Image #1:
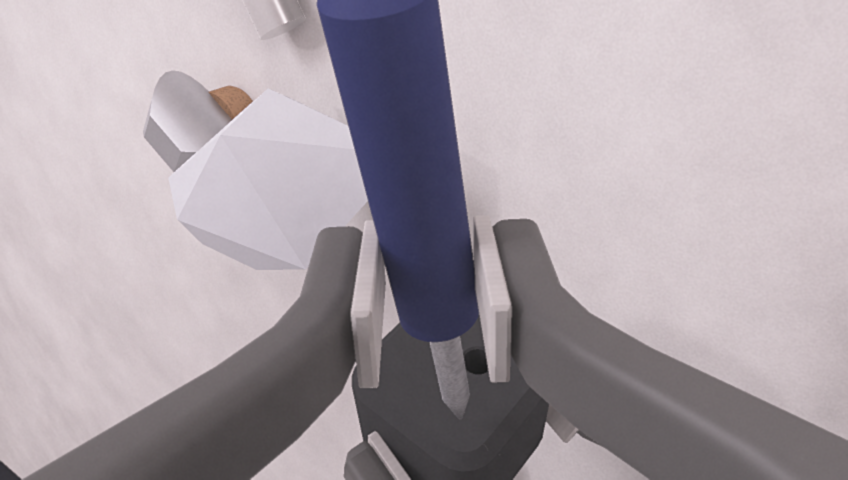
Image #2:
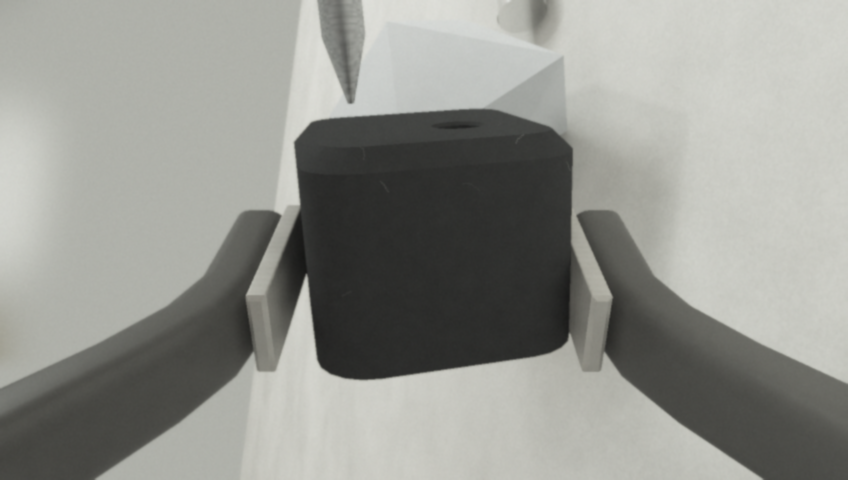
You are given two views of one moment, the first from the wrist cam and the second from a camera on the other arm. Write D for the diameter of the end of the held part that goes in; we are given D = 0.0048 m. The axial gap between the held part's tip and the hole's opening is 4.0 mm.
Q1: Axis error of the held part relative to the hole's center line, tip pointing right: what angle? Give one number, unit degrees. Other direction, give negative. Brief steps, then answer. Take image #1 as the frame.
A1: Tip at (460, 418)
50 mm back along its center line: (417, 201)
If it were straight, that would be at (462, 215)
The difference has a component of 46.1 px left
At about 7.98 px/mm, that's 46.1 / 7.98 = 5.8 mm
Its rear end leans asin(5.8 / 50) = 7° that way, so its tip points right
So: 7
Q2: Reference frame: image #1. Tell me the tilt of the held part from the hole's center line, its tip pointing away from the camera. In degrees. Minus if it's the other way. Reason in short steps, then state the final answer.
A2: If it were straight, the held part would be seen about 29° from end-on
It's seen about 33° from end-on
Its rear end leans 33 - 29 = 4° away from the camera, so its tip points toward the camera
So: -4
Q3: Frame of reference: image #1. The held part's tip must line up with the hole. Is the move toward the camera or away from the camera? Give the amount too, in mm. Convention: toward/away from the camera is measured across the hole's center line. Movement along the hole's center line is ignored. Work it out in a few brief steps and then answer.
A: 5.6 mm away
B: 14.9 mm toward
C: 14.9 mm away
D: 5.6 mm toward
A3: Image #1: tip at (460, 418), hole at (477, 360)
Image #2: tip at (351, 103), hole at (457, 124)
Let g be the gap along the axis, d the offset away from image #1's camera, and s the offset to the right in image #1
s ≈ -3.0 mm
In image #1 it looks -10.2 mm out along the axis: 0.55 g + 0.83 d + 0.02 s = -10.2
In image #2 it looks 2.7 mm out along the axis: 0.99 g + 0.1 d - 0.08 s = 2.7
Solving: g = 4.0 mm, d = -14.9 mm
So: C
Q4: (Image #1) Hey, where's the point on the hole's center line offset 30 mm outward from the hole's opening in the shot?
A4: (482, 257)
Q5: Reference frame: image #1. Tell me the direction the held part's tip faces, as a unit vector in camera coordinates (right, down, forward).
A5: [0.14, 0.74, 0.66]
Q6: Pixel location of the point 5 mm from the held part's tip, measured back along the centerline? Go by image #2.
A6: (345, 57)
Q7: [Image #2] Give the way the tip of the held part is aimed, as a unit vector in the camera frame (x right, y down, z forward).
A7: [0.09, 0.98, 0.17]
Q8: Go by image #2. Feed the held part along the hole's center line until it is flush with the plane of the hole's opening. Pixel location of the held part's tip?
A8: (353, 140)
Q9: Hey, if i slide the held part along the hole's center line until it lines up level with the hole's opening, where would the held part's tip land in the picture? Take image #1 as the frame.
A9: (460, 429)
